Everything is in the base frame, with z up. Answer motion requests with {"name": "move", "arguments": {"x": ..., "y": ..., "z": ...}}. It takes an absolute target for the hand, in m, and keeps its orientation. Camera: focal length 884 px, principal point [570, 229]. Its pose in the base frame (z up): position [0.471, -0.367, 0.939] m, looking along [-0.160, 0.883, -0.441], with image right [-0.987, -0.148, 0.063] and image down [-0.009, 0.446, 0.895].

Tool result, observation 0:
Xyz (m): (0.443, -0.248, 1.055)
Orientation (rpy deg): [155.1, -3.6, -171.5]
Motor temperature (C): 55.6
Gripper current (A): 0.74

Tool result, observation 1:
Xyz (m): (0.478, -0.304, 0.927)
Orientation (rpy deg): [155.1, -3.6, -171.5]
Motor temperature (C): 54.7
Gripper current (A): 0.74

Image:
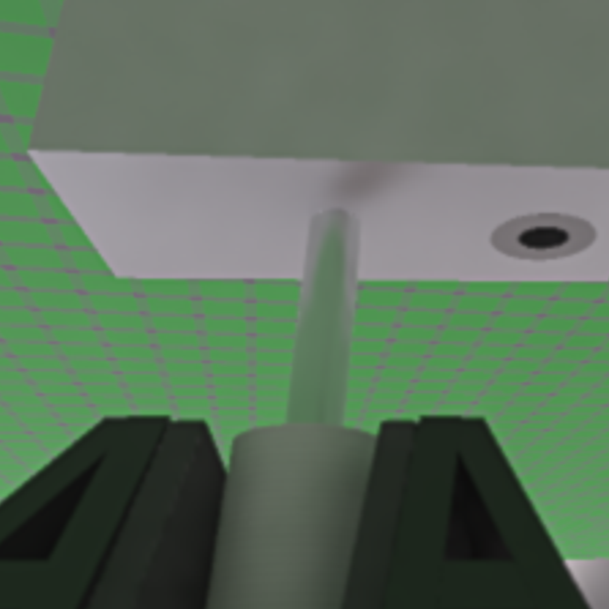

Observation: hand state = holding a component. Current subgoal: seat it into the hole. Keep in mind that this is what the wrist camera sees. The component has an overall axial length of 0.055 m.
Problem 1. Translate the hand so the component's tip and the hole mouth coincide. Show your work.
Now at (0.478, -0.304, 0.927)
Move by (-0.017, 0.006, -0.001)
x: 0.478 - 0.017 = 0.461
y: -0.304 + 0.006 = -0.298
z: 0.927 - 0.001 = 0.926
=> {"name": "move", "arguments": {"x": 0.461, "y": -0.298, "z": 0.926}}
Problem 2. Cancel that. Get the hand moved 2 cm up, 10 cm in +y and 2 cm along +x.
{"name": "move", "arguments": {"x": 0.498, "y": -0.204, "z": 0.947}}
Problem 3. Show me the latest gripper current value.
0.74 A
